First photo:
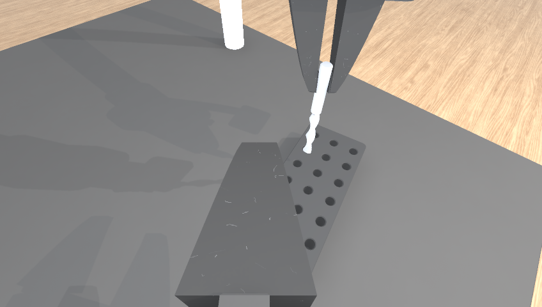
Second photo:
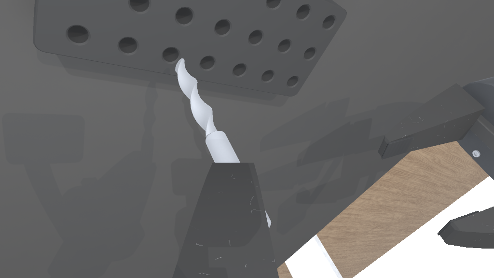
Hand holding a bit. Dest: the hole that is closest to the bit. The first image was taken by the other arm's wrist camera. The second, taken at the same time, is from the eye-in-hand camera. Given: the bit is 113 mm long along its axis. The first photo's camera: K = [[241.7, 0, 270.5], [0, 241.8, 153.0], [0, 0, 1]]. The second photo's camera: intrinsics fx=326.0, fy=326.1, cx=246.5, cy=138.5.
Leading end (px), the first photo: [306, 151]
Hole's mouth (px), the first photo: [297, 163]
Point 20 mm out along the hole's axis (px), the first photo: [299, 153]
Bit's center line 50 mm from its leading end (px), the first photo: [313, 120]
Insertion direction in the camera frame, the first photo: [-0.02, 0.60, 0.80]
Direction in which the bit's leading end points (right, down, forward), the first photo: [-0.02, 0.60, 0.80]
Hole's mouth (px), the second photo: [171, 55]
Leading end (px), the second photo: [179, 65]
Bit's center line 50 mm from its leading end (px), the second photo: [206, 120]
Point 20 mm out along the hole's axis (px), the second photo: [179, 72]
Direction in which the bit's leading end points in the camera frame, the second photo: [-0.39, -0.68, 0.62]
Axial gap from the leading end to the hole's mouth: 25.2 mm
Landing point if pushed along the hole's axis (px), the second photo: [169, 44]
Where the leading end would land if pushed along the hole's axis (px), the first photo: [303, 163]

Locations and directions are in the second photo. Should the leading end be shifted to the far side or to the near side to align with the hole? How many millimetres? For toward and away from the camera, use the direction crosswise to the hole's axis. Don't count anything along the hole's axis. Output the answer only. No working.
Far side, 8.1 mm

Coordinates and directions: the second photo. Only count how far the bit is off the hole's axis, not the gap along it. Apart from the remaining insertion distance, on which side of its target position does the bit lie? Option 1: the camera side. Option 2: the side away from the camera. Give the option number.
1
